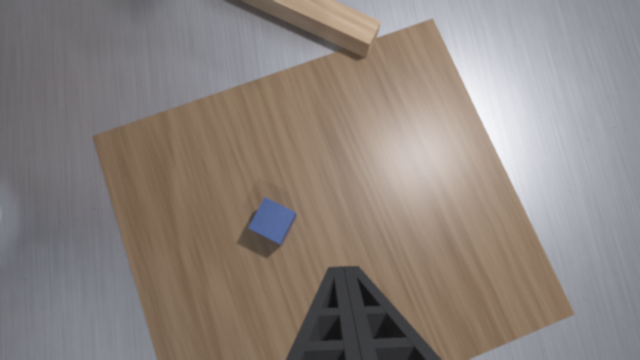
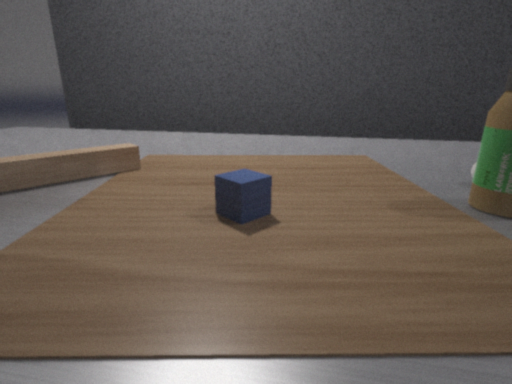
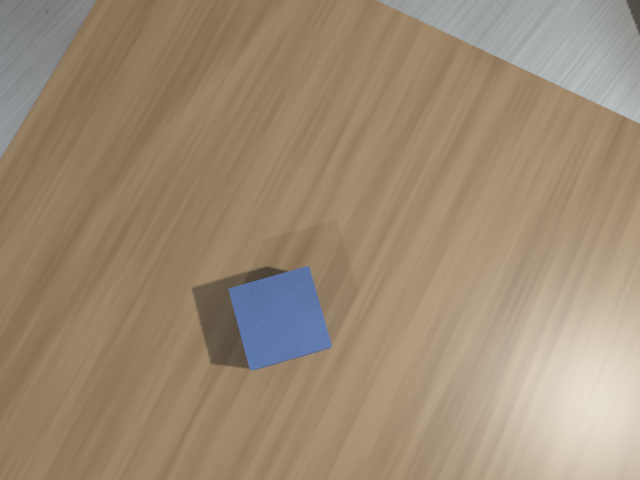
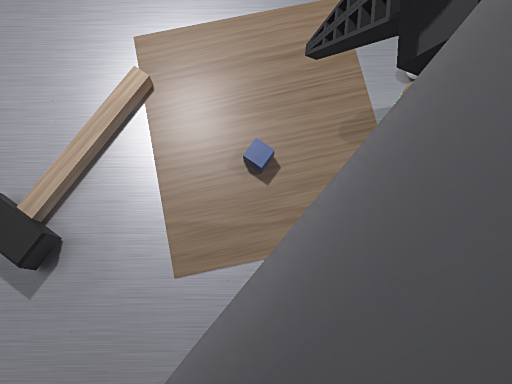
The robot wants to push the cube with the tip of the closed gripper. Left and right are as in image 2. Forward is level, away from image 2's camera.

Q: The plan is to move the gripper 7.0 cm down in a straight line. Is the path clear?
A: Yes.
